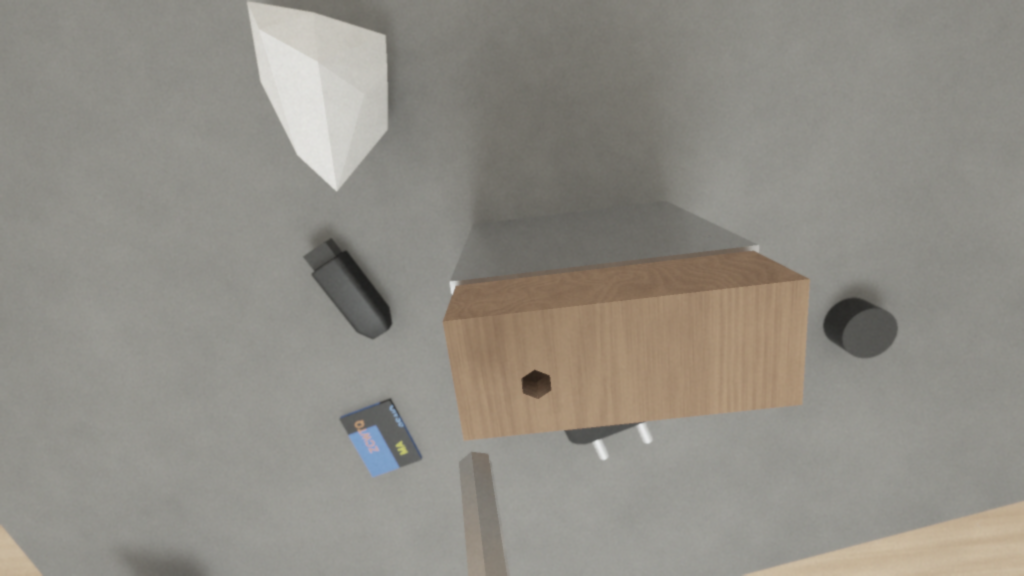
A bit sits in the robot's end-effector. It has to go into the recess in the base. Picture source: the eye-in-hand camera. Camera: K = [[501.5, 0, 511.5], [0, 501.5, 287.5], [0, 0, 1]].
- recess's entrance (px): [536, 384]
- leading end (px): [475, 462]
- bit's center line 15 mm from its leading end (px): [485, 539]
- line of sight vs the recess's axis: 28.8 deg
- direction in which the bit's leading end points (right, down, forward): [-0.16, -0.45, 0.88]
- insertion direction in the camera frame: [0.00, -0.31, 0.95]
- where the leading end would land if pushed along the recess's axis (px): [481, 408]
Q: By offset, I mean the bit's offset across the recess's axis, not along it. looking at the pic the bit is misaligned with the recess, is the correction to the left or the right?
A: to the right
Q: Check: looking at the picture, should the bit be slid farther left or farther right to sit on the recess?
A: Farther right
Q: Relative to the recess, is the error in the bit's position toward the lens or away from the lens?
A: Away from the lens
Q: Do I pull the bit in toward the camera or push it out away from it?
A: Pull it in toward the camera, 5.7 mm.
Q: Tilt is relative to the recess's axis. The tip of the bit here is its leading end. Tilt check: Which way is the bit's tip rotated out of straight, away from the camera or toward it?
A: The tip is rotated 9.2° toward the camera.
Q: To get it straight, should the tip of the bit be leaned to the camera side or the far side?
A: Lean it 9.2° to the far side.
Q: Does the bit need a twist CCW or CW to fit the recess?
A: It needs a 6.2° twist CW.
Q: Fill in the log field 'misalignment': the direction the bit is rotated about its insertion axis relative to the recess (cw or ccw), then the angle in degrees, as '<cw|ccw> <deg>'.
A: ccw 6.2
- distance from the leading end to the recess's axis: 12.6 mm
